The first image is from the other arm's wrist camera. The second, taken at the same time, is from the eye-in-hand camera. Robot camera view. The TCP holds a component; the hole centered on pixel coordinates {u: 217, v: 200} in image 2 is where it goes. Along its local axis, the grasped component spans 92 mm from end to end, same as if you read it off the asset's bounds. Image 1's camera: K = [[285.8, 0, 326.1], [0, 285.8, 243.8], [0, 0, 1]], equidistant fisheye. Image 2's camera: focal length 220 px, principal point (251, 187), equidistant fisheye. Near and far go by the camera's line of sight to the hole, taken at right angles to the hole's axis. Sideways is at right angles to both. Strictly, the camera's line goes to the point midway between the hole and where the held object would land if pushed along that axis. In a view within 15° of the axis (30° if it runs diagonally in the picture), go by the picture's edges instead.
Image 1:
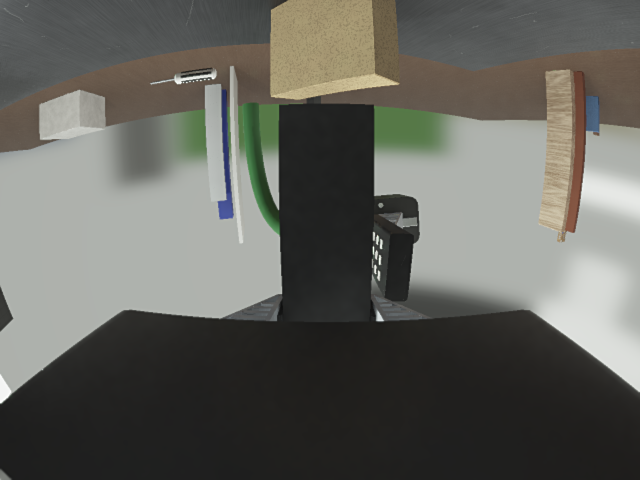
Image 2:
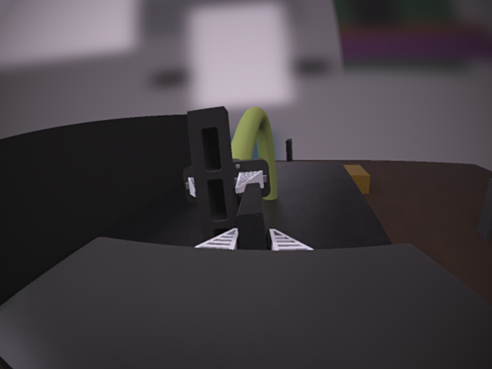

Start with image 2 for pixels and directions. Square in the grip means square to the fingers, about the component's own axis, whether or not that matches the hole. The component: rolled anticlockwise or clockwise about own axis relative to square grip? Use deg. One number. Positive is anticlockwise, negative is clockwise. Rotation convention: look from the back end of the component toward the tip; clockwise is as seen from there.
+8
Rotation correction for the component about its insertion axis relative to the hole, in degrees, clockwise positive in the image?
+2
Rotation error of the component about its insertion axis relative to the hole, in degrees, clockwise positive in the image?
-2
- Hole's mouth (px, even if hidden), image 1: (331, 279)
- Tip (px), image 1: (399, 268)
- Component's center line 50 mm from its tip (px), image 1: (381, 247)
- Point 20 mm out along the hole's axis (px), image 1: (331, 267)
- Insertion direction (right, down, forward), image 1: [0.00, 0.20, -0.98]
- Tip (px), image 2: (255, 202)
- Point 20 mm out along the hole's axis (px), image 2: (212, 206)
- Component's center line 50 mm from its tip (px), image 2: (254, 221)
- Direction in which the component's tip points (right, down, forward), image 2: [0.02, -0.17, 0.98]
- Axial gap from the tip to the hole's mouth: 3 mm
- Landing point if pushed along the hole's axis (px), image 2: (255, 202)
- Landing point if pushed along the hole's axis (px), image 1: (400, 270)
